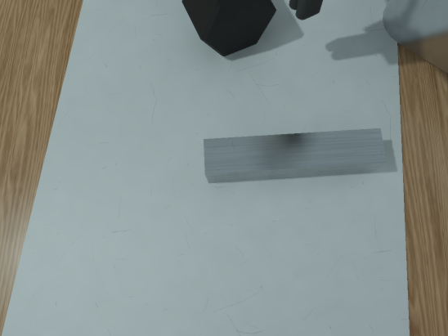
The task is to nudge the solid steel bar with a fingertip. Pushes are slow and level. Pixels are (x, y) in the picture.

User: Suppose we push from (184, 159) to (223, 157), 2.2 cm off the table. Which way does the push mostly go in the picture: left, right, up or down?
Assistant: right

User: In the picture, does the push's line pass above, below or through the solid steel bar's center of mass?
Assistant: Through it

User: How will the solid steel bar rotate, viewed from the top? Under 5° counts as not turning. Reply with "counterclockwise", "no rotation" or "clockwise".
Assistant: no rotation
